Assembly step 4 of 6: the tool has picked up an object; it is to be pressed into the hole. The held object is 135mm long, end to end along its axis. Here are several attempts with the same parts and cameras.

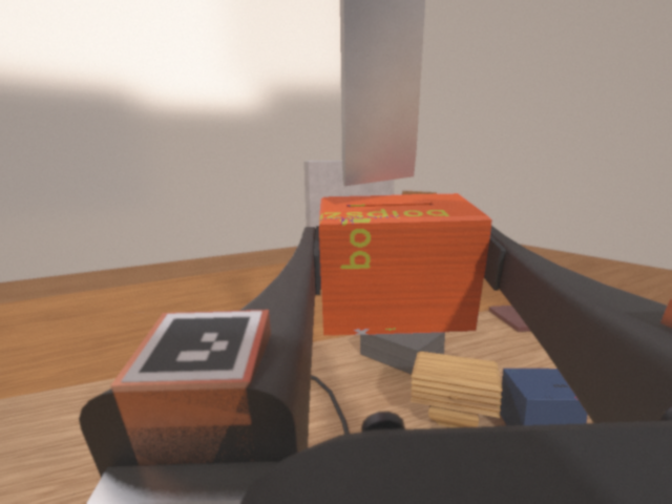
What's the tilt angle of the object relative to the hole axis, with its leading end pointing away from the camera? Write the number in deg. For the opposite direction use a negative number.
0.0
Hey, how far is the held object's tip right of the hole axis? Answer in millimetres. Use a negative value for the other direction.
-3.3
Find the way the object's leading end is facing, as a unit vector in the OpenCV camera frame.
[0.02, 0.92, 0.38]

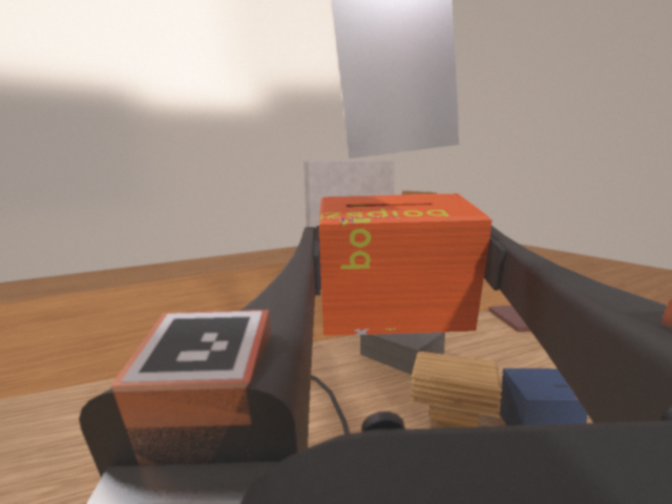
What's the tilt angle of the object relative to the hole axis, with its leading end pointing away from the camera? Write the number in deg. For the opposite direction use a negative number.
-9.2
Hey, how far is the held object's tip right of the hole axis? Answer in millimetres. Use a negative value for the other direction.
3.5
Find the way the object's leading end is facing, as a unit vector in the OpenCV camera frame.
[0.13, 0.97, 0.21]

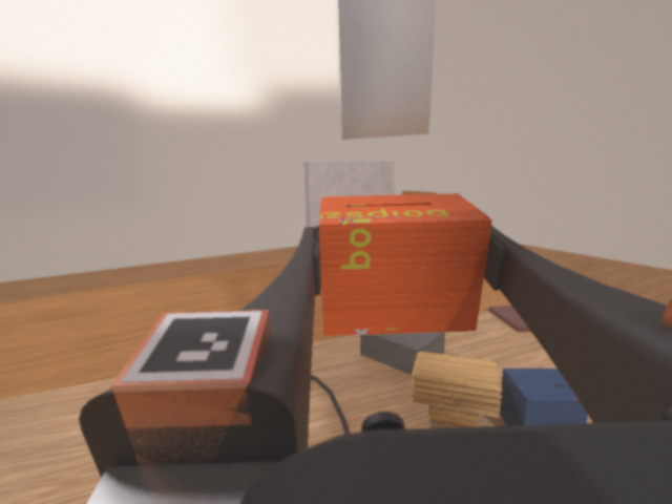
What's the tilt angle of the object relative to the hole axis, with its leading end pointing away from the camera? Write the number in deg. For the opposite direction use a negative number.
-1.1
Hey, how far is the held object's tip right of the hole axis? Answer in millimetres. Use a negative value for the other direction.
-1.7
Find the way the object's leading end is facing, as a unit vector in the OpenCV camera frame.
[0.04, 0.93, 0.36]

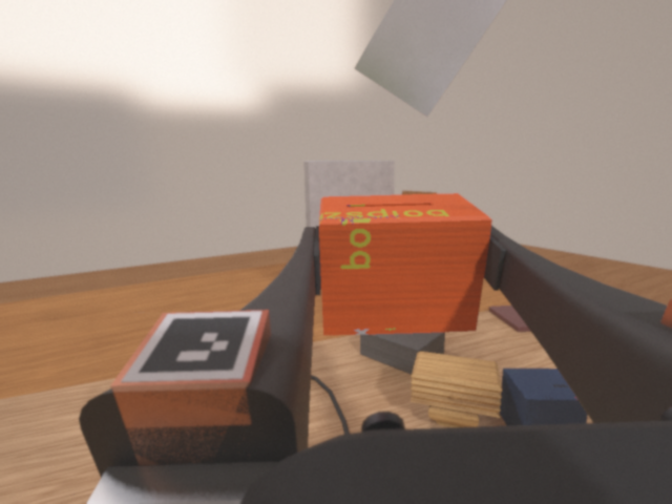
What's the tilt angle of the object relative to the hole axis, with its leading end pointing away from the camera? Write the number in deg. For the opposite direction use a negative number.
-8.6
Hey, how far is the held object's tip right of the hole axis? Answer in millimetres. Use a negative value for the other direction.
-0.8
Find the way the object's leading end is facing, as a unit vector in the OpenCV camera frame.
[-0.54, 0.79, 0.27]
